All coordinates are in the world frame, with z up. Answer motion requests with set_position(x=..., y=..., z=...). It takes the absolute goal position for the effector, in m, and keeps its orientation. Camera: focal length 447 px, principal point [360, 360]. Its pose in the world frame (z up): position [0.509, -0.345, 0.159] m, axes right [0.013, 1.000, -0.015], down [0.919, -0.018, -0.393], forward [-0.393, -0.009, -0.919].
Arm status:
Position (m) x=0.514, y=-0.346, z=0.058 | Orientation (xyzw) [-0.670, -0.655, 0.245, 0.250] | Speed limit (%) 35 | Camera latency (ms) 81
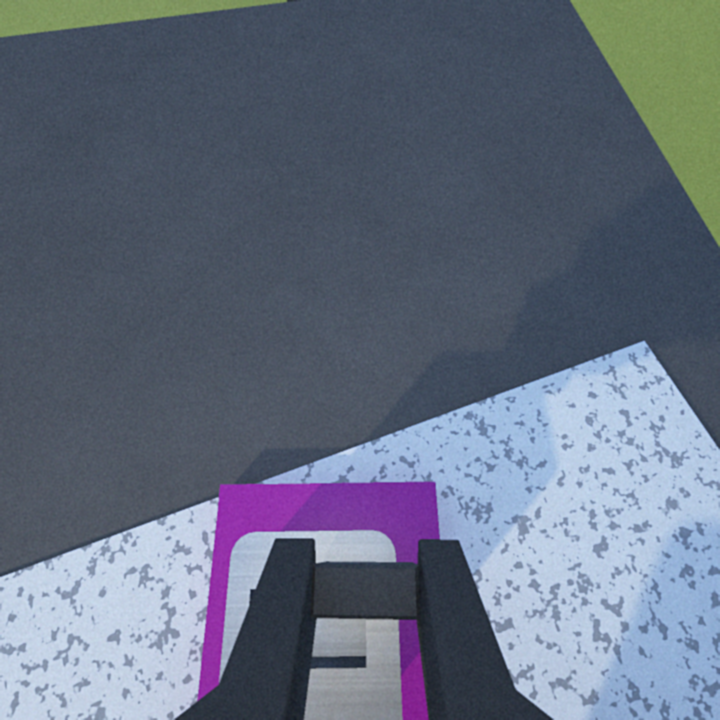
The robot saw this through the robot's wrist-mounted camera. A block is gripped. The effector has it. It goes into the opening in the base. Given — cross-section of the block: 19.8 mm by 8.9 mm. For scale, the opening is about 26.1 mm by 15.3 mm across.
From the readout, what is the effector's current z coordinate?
0.058
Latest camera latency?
81 ms
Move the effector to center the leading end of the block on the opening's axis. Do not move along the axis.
set_position(x=0.523, y=-0.360, z=0.058)
